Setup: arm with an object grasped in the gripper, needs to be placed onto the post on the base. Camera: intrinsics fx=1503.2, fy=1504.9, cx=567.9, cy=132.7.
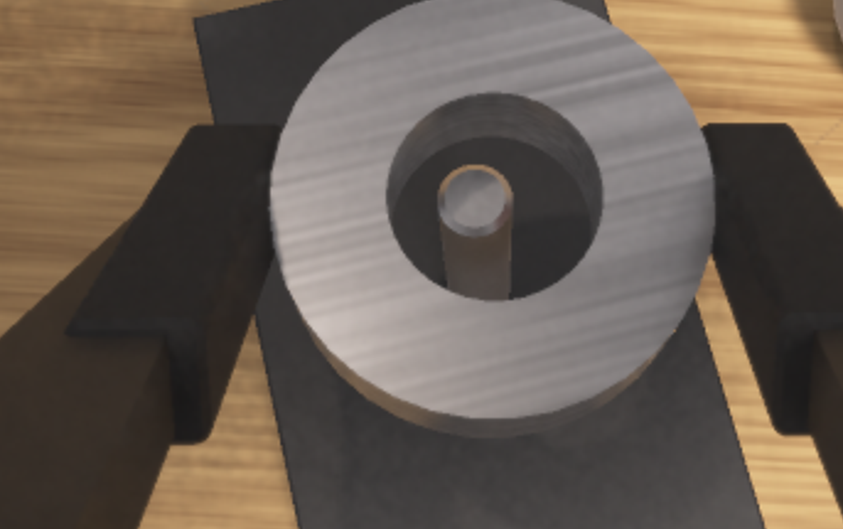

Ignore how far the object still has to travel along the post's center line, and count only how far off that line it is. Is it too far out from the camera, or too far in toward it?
Too far in toward the camera, 5.1 mm.

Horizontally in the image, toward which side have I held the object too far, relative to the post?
The right.

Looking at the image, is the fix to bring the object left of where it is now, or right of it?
The fix is to bring it left.

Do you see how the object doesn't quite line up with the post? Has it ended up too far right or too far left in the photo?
It's ended up too far right.
